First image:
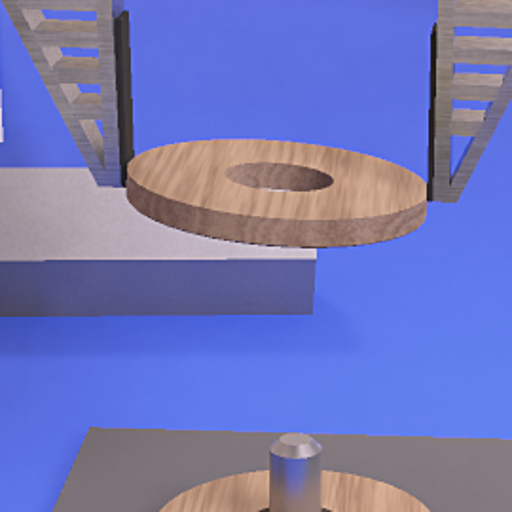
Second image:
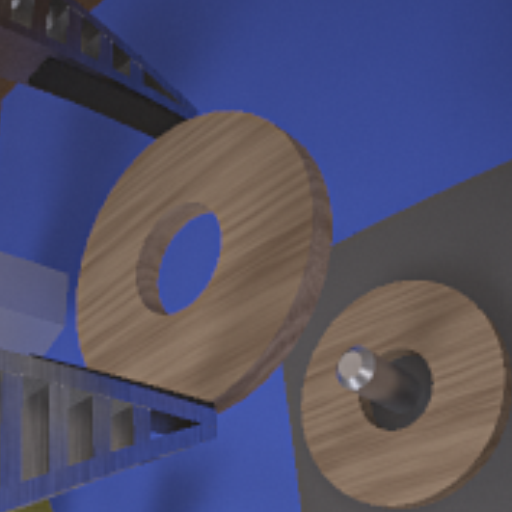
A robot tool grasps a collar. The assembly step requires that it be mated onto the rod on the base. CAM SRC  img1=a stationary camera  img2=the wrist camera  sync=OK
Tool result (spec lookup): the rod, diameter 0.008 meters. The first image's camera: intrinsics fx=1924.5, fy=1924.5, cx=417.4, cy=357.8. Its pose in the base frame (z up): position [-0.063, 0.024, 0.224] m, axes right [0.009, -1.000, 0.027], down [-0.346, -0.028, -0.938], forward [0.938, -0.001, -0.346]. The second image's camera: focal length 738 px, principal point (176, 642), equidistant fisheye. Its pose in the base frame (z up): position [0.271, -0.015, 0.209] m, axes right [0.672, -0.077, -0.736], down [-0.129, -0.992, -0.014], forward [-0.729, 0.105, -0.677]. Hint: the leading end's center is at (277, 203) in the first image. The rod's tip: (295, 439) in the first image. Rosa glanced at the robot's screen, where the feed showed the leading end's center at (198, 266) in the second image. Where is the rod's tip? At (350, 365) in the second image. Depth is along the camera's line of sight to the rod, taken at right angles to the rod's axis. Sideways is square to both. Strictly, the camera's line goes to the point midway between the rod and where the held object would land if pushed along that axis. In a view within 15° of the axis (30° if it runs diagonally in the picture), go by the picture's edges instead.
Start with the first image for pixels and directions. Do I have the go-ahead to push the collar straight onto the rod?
Not yet. Swing the collar's rear end 4° to the left, pivoting on its leading end. Shift the collar 2.9 mm to the right. Then slide it straight on.

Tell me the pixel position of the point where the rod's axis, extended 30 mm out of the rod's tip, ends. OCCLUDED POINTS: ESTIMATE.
(296, 253)

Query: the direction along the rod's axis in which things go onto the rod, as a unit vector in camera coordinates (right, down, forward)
[-0.03, 0.94, 0.35]

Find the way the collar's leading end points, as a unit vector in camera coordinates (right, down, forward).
[-0.09, 0.94, 0.34]

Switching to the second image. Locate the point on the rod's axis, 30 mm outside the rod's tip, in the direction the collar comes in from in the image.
(228, 305)

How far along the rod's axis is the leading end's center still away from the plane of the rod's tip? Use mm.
37.1 mm

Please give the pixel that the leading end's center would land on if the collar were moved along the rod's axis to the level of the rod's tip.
(354, 346)

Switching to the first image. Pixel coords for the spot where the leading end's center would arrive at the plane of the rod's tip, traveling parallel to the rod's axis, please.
(276, 434)

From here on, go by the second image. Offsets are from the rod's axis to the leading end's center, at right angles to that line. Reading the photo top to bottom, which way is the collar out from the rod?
Toward the top
